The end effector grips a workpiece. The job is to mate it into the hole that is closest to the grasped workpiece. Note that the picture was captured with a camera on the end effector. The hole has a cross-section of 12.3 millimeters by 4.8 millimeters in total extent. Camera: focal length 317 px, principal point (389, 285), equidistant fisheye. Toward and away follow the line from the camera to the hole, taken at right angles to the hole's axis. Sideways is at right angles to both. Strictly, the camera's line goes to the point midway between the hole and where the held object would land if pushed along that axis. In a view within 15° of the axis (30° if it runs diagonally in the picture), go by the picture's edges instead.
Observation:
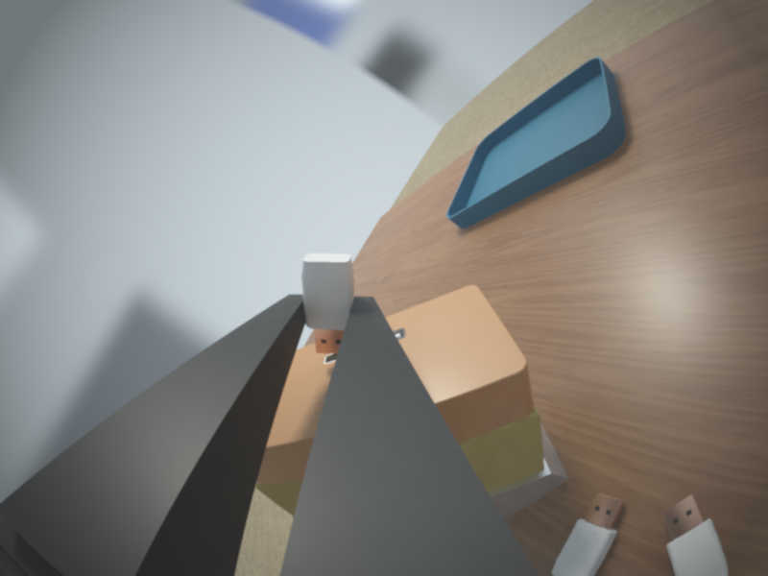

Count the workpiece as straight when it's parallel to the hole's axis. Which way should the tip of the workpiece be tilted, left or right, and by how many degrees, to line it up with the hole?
Right, 22 degrees
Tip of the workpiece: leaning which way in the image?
Left
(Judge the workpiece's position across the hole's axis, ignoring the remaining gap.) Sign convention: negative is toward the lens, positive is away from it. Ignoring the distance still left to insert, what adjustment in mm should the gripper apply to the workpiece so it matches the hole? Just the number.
3.5
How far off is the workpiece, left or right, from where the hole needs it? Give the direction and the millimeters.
1.2 mm left
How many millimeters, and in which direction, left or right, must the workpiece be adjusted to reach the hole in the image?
1.2 mm, right
